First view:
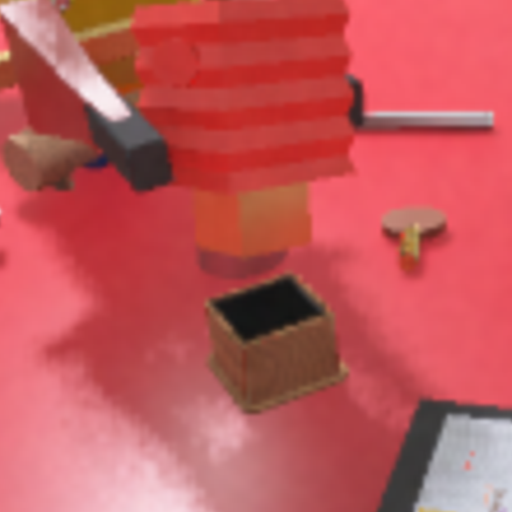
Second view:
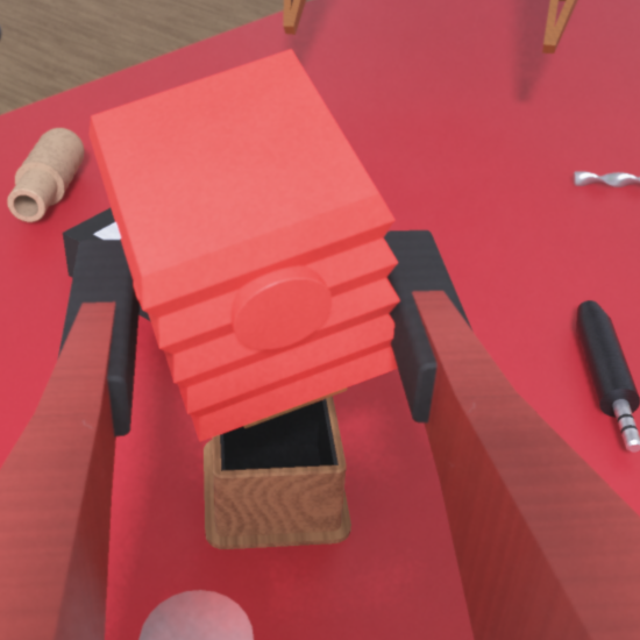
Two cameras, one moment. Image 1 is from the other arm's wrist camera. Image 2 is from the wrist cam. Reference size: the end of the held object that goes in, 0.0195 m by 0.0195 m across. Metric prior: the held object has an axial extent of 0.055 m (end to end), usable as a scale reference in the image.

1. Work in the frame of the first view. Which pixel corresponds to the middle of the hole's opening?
[267, 307]

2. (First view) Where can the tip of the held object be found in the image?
[254, 246]

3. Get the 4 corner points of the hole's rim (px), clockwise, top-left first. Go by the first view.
[212, 302], [288, 276], [324, 313], [244, 341]

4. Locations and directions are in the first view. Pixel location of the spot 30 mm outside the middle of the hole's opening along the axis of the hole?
[250, 196]

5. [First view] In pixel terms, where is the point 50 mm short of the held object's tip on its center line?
[238, 23]

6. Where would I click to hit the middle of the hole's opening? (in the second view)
[275, 426]

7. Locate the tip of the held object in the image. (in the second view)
[279, 369]

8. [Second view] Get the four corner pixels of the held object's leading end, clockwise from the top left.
[218, 348], [308, 316], [344, 391], [247, 427]

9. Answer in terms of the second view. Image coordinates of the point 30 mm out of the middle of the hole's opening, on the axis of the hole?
[278, 304]

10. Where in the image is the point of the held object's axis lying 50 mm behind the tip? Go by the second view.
[230, 177]

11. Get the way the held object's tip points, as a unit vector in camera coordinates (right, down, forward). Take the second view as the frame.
[0.15, 0.62, 0.77]

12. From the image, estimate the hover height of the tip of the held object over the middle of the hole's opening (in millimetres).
16 mm

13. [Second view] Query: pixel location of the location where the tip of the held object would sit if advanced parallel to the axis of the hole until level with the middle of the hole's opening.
[277, 433]

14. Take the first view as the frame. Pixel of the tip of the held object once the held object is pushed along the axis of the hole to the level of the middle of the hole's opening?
[263, 304]

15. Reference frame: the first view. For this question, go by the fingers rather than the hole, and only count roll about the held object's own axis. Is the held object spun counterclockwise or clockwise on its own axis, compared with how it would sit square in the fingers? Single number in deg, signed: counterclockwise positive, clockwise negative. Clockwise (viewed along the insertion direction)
15

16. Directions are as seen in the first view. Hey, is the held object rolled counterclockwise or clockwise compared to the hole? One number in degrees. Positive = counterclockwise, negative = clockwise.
13

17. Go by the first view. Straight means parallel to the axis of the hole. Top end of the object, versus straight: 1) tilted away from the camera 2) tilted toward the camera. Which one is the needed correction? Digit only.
2

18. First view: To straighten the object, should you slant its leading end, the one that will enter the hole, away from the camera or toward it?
away

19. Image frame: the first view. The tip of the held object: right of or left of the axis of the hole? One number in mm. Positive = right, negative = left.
-1

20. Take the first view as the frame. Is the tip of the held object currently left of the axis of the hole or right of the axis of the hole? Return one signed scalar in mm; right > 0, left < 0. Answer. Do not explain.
-1

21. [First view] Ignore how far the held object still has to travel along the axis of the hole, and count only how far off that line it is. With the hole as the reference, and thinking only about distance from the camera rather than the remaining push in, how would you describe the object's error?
Further from the camera than the target

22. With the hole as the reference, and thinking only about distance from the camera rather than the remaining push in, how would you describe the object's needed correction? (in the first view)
Closer to the camera
